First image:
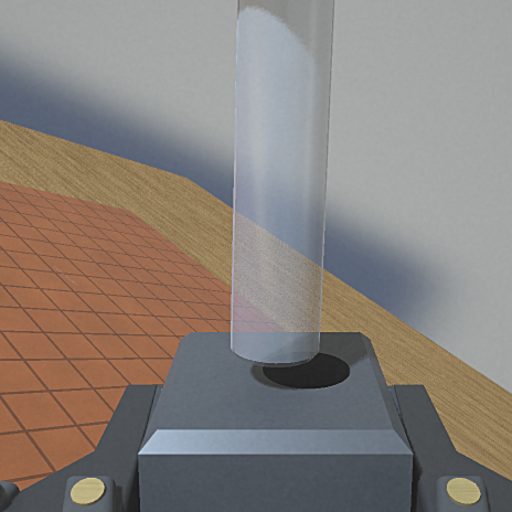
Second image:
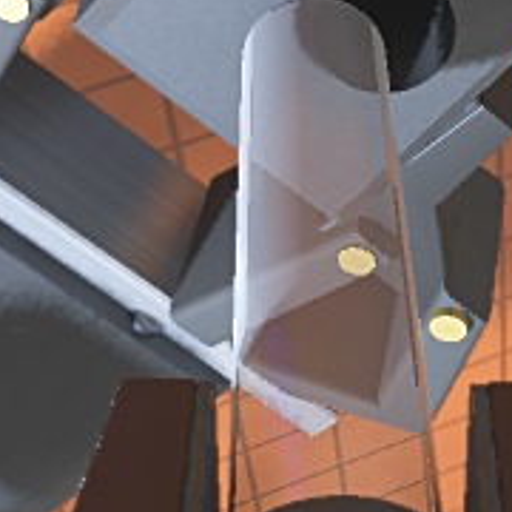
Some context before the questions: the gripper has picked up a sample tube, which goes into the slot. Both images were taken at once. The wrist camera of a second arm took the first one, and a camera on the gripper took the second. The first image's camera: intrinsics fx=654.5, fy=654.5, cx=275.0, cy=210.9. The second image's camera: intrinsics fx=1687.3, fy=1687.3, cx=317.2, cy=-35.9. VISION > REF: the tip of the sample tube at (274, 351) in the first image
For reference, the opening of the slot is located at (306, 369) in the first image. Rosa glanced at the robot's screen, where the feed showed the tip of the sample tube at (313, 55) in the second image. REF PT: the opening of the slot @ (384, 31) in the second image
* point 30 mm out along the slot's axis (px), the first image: (308, 202)
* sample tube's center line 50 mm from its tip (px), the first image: (284, 47)
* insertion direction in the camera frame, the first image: [0.00, 0.98, 0.19]
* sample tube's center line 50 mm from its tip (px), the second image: (327, 360)
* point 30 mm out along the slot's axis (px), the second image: (390, 182)
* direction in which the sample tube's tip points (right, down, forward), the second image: [-0.02, -0.43, 0.90]
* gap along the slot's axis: 5.4 mm
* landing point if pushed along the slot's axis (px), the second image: (314, 31)
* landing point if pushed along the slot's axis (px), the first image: (274, 381)

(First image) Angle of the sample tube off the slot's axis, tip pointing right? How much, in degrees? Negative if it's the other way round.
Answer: -2

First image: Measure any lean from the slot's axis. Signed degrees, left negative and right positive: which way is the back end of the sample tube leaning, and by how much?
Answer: +2°

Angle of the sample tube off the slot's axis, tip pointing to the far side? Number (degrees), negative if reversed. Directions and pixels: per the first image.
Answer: -1

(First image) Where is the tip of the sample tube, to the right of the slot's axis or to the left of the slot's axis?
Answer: left

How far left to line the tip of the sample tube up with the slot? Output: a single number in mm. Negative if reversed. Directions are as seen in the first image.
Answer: -5.5

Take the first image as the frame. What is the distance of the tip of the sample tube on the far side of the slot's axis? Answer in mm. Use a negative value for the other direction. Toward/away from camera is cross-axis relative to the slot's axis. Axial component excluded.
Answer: -5.2

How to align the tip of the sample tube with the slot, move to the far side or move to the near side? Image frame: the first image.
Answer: far side

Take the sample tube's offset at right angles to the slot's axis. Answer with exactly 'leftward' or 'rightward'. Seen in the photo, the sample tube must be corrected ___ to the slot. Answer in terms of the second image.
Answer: rightward

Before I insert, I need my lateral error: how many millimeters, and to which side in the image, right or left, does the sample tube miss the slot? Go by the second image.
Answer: 7.5 mm, left
